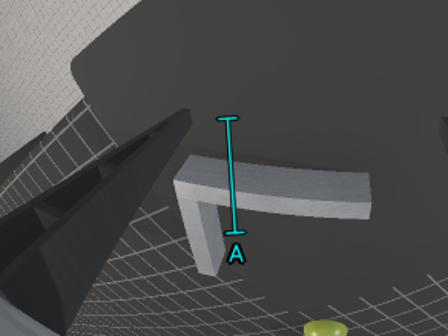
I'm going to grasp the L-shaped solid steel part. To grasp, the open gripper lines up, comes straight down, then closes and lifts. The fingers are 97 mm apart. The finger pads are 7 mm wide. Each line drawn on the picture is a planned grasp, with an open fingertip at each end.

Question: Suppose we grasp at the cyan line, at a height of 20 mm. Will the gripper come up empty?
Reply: No
